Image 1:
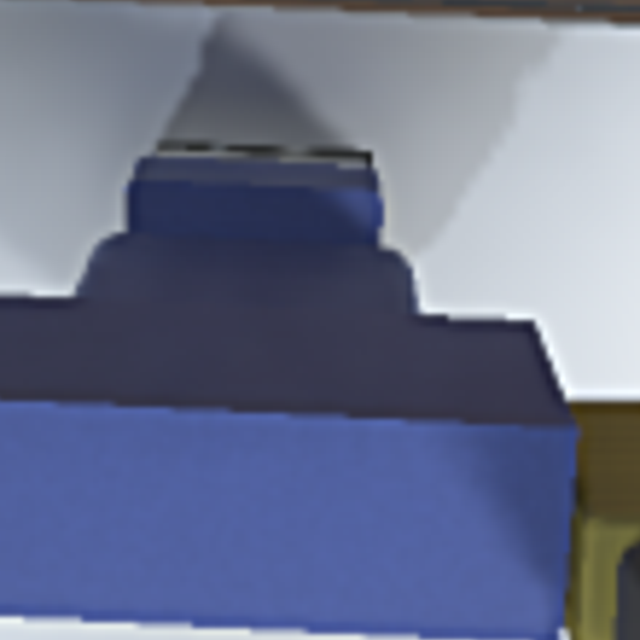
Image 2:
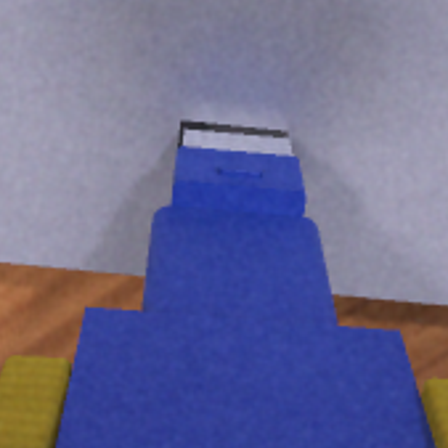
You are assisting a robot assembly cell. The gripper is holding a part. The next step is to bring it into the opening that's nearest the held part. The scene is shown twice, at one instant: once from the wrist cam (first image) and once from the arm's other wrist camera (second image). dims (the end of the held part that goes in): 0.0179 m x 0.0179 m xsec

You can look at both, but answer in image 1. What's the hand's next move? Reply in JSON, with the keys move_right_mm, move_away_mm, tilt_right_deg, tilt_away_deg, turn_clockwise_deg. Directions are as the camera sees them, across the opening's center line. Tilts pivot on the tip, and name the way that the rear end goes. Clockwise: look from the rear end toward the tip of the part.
{"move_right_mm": 0.4, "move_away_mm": 0.0, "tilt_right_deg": 2, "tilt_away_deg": 5, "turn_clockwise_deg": 0}
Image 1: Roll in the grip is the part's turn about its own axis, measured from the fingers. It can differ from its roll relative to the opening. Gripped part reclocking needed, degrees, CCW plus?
+3°
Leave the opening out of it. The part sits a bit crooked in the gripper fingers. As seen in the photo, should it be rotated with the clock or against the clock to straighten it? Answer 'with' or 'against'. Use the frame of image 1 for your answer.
against
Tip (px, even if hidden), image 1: [255, 254]
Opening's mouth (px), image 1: [259, 251]
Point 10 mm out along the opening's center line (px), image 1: [260, 283]
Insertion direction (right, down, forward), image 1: [0.00, -0.30, 0.95]
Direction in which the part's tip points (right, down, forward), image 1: [0.03, -0.23, 0.97]
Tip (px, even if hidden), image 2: [231, 178]
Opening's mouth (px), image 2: [229, 176]
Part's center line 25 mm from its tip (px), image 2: [234, 254]
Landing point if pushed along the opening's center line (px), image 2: [231, 176]
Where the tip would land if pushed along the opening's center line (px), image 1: [254, 251]
